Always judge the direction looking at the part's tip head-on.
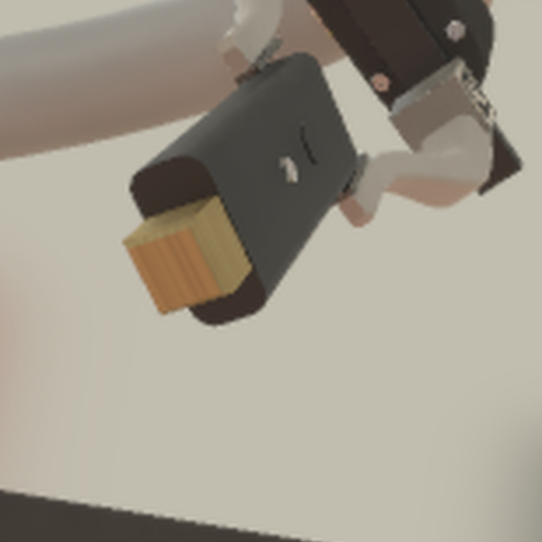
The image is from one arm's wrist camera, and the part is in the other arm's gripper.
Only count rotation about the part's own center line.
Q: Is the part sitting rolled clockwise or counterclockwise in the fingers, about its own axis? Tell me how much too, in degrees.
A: 14° clockwise
